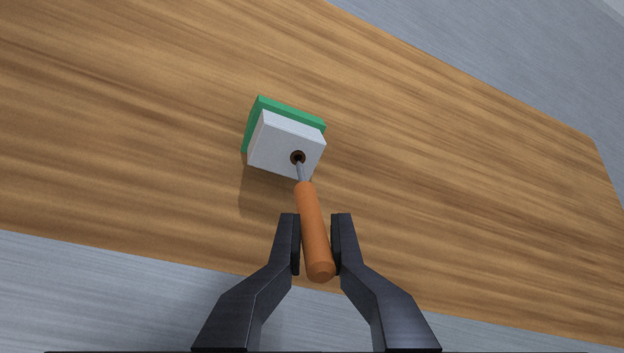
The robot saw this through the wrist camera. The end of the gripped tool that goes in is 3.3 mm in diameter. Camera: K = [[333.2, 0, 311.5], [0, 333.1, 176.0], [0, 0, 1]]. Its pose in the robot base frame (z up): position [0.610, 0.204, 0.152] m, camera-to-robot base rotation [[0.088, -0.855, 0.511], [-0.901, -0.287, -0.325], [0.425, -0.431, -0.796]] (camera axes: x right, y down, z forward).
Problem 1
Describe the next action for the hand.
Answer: Swing the gripped tool's rear end 2.0° right, pivoting on its leading end. Move the gripped tool 1 mm towards the camera. Then guide it straight in.
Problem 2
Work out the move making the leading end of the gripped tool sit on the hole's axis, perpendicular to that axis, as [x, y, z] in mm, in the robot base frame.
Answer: [0.6, 0.6, 0.8]
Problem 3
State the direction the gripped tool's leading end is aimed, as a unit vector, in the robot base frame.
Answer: [0.85, -0.02, -0.53]
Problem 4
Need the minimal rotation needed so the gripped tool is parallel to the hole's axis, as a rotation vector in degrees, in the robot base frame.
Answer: [1, 2, 1]
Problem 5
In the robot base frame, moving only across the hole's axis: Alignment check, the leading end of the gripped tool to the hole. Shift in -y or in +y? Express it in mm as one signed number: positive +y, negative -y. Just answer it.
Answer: +1
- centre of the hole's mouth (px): (298, 158)
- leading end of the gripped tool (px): (298, 160)
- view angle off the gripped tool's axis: 27.3°
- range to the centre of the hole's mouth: 16.1 cm
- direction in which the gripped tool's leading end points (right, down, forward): [-0.13, -0.49, 0.86]
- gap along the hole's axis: 0 mm
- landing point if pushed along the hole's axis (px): (298, 160)
